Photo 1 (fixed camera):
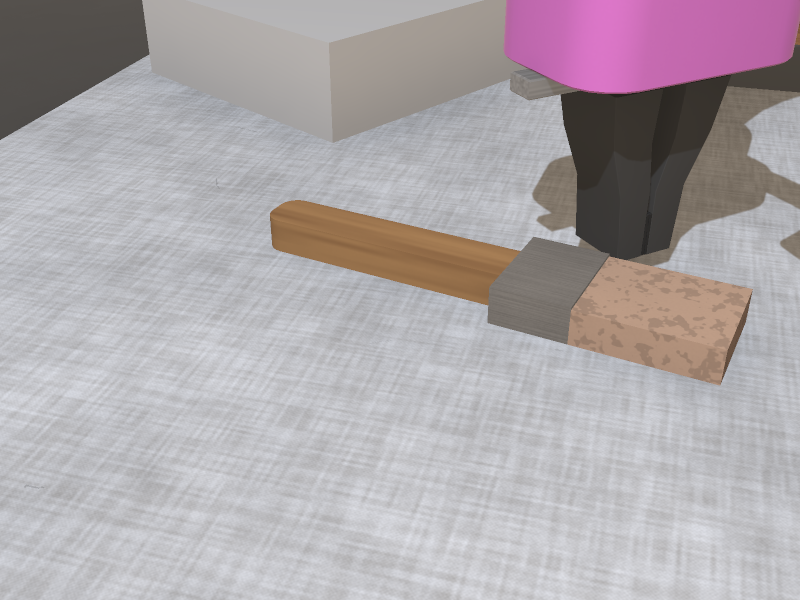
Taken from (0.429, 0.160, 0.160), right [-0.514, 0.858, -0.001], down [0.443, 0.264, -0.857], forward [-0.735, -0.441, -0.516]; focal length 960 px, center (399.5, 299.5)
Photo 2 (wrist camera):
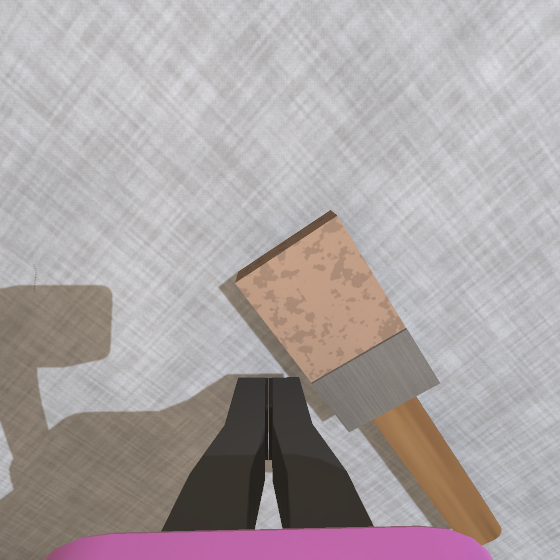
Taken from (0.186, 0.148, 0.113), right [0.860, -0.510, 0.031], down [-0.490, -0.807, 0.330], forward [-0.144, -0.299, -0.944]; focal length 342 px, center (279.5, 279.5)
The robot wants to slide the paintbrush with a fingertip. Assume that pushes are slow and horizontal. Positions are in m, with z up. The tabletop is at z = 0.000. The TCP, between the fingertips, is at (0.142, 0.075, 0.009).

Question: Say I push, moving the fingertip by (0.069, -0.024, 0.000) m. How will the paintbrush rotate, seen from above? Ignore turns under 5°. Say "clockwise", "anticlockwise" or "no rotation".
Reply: clockwise

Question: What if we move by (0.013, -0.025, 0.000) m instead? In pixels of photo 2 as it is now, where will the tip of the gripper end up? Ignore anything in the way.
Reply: (331, 433)

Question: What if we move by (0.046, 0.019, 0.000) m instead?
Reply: (356, 303)

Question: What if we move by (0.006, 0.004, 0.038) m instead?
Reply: (281, 479)

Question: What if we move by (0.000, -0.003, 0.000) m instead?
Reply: (272, 409)
